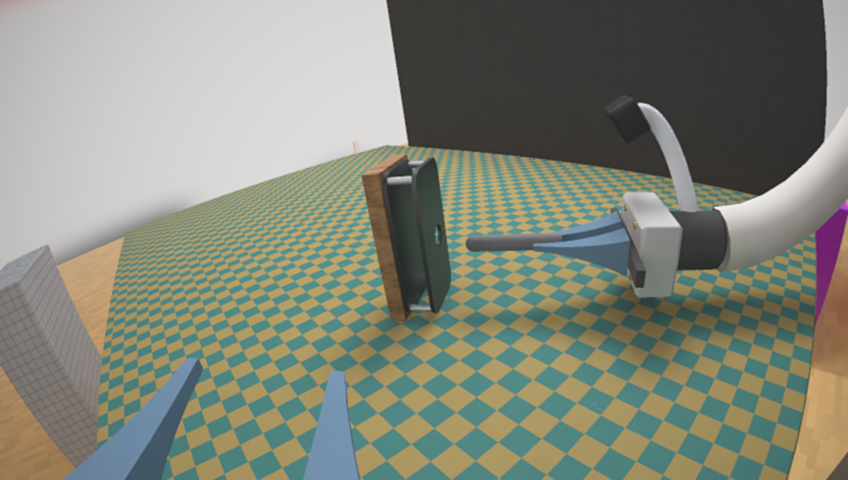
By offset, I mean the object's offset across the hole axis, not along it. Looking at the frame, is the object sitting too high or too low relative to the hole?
Too low
